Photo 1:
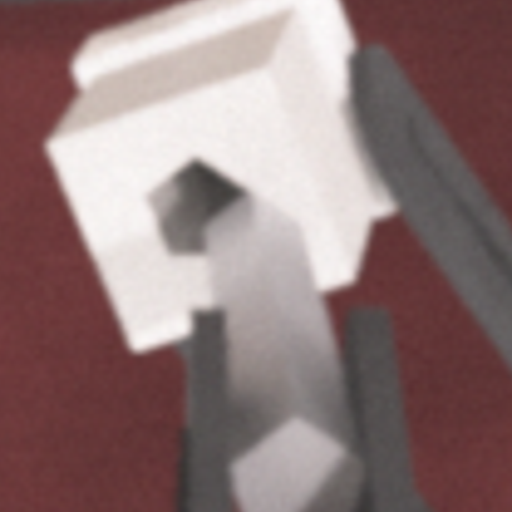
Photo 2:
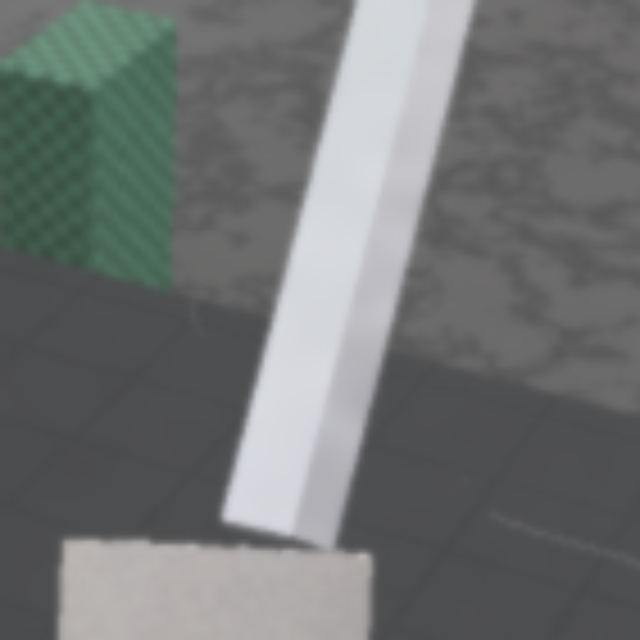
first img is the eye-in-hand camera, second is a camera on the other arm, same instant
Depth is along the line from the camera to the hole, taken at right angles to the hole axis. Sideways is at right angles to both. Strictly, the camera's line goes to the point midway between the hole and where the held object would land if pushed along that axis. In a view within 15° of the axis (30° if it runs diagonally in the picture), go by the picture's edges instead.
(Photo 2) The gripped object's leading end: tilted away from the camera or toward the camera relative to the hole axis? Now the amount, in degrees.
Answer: Toward, 4.0°
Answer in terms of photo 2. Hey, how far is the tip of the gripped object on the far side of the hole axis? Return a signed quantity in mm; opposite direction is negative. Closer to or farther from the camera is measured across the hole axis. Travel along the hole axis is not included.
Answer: -3.3
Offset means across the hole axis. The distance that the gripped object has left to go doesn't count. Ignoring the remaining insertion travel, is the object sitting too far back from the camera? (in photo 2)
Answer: No.
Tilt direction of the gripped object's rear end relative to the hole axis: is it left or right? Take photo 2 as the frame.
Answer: Right
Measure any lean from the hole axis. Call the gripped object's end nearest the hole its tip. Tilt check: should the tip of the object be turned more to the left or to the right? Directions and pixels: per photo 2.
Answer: right
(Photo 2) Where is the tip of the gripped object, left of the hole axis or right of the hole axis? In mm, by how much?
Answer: Right, 3.4 mm
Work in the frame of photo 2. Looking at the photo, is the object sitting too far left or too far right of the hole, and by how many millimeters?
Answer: Too far right, 3.4 mm
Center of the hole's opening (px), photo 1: [200, 211]
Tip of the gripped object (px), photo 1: [253, 239]
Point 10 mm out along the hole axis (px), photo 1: [179, 255]
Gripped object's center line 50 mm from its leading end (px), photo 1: [284, 414]
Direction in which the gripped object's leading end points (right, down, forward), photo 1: [-0.02, -0.10, 0.99]
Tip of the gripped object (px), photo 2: [271, 534]
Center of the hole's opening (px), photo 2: [217, 547]
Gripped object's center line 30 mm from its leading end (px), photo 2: [387, 87]
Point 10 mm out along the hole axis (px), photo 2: [224, 394]
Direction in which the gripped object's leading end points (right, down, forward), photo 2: [-0.26, 0.96, -0.08]
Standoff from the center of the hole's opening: 1.0 mm
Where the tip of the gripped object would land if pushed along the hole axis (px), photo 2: [270, 550]
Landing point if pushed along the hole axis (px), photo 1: [254, 235]
